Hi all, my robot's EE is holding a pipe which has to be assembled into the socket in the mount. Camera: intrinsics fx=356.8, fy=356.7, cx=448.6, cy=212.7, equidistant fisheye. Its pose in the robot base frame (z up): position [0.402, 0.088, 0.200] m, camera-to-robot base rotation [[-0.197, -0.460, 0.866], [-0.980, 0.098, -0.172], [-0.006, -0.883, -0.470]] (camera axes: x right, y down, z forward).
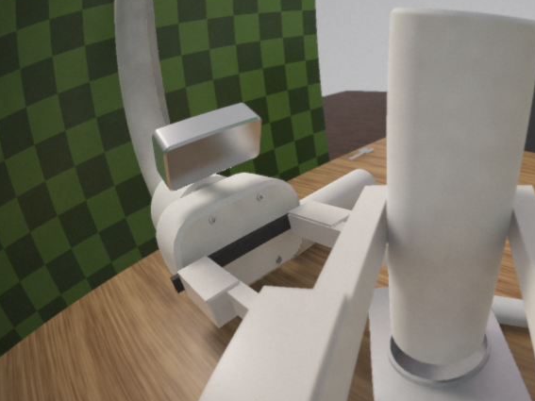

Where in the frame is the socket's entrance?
(438, 341)

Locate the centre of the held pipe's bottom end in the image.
(438, 325)

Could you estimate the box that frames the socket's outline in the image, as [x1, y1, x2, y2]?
[390, 308, 487, 380]

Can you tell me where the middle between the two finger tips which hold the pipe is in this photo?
(448, 200)

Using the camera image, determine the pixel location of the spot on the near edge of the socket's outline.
(440, 380)

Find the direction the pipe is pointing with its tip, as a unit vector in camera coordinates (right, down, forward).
[-0.08, 0.85, 0.53]

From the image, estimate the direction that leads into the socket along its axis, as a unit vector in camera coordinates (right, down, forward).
[0.01, 0.88, 0.47]

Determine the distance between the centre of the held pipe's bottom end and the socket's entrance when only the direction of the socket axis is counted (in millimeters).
9.5 mm

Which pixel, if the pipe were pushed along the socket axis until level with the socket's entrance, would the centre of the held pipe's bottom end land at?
(438, 341)

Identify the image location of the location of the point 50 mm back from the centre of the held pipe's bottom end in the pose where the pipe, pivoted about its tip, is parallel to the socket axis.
(434, 214)

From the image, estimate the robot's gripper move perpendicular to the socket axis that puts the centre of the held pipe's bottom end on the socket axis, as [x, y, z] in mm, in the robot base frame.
[0.2, 0.1, 0.0]

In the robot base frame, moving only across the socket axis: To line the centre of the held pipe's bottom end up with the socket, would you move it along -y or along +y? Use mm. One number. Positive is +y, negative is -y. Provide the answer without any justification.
0.1

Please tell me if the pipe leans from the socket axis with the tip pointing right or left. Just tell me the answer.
left

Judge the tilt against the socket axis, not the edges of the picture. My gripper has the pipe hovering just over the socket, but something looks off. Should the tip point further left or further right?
Further right.

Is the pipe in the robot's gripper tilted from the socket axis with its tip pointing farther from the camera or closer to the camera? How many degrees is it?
farther, 4.2 degrees

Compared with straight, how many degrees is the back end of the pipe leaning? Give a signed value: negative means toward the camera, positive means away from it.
-4.2°

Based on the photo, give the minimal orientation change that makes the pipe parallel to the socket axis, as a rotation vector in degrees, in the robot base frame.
[-4, 5, 0]

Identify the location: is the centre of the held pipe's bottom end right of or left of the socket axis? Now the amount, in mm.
right, 0.1 mm
